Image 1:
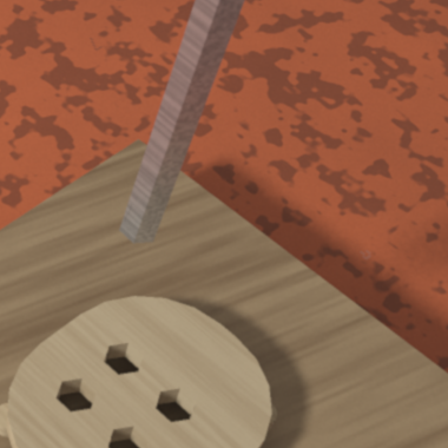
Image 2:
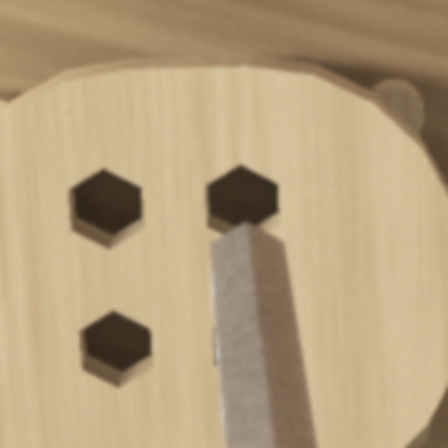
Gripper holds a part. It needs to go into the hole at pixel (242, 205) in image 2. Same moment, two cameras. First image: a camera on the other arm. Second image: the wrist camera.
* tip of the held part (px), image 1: (138, 230)
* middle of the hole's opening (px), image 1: (123, 358)
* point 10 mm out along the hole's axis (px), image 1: (131, 325)
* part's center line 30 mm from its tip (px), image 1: (193, 74)
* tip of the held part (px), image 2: (247, 261)
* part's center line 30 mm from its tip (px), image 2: (267, 425)
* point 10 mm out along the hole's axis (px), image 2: (238, 238)
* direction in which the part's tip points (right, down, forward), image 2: [-0.10, -0.45, 0.89]
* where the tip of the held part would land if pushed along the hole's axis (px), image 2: (257, 160)
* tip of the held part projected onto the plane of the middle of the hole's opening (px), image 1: (113, 340)
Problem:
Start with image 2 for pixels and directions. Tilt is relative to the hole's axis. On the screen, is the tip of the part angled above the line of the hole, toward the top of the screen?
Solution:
Yes
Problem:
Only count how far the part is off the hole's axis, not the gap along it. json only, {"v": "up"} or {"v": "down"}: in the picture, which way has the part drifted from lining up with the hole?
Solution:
{"v": "up"}
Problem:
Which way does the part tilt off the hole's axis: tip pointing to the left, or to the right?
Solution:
left
